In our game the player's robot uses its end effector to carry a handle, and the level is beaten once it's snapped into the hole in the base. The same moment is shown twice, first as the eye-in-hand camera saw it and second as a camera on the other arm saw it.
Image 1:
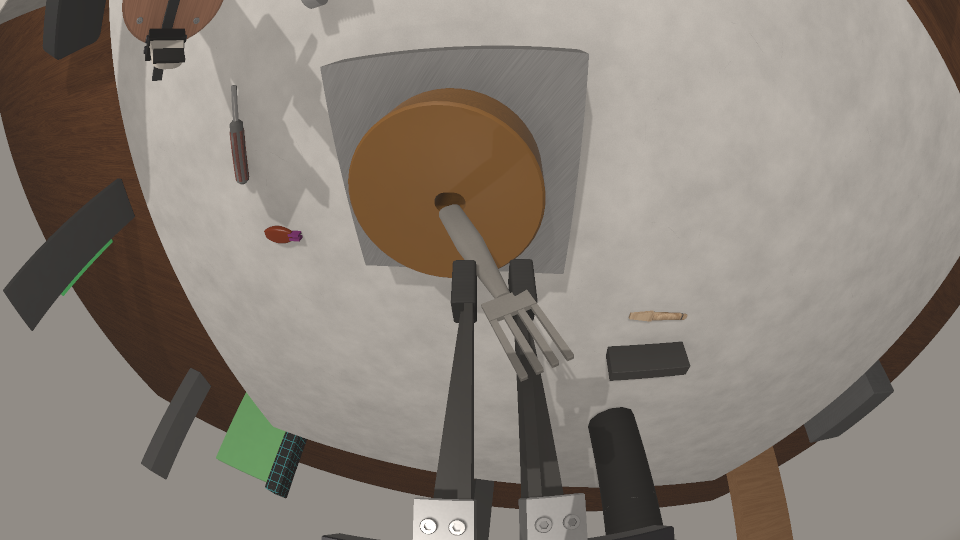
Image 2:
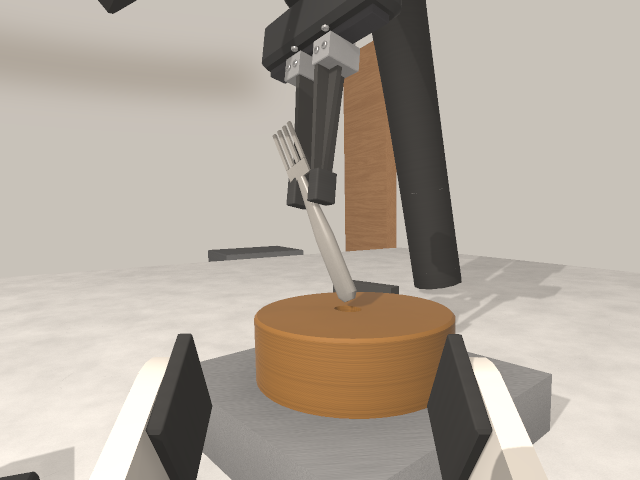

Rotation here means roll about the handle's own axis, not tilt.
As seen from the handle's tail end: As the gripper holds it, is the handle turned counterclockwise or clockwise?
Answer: counterclockwise
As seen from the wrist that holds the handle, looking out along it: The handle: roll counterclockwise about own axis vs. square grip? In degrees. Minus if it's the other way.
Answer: 10
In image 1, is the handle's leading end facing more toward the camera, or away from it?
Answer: away
